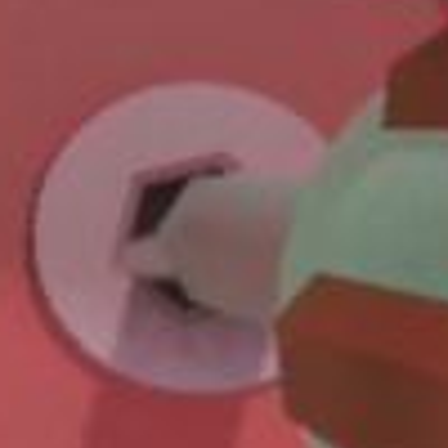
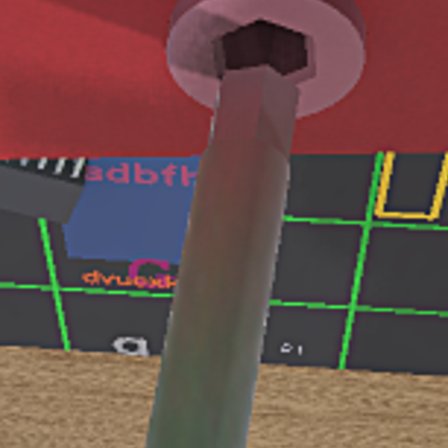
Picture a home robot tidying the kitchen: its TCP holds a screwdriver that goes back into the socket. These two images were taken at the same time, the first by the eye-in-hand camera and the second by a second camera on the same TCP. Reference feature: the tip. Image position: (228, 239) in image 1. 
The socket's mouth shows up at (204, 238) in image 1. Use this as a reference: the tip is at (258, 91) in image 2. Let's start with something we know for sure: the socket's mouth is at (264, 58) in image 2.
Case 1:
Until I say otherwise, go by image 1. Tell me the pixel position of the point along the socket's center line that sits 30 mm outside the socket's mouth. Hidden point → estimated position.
(321, 218)
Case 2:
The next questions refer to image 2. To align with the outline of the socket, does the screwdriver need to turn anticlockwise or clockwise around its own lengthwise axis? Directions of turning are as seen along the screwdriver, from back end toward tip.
Anticlockwise
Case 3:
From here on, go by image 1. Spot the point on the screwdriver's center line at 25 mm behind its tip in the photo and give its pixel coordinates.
(298, 253)
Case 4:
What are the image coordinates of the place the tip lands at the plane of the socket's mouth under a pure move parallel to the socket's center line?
(215, 241)
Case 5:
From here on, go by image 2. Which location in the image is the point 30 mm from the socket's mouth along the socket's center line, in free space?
(239, 312)
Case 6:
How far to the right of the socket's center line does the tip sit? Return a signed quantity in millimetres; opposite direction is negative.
-0.3
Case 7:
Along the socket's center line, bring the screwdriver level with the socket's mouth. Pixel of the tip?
(261, 62)
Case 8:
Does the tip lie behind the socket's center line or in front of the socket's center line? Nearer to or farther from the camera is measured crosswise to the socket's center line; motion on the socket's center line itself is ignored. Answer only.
Behind
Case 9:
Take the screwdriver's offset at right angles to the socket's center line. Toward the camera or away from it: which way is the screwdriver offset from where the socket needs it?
Away
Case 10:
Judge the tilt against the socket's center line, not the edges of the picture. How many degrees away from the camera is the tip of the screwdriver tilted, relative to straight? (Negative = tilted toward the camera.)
4°
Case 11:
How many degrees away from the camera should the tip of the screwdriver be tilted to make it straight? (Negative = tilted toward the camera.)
-4°
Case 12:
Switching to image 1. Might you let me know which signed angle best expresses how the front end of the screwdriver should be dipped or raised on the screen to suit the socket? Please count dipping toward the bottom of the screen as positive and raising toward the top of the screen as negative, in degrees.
+4°
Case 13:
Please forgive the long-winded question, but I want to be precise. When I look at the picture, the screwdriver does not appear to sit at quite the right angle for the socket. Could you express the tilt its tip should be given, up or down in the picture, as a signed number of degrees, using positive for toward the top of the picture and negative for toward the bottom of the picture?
-4°
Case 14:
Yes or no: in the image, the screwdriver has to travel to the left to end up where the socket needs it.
Yes
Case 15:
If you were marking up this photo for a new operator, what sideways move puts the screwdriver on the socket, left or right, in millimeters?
Left, 0.7 mm
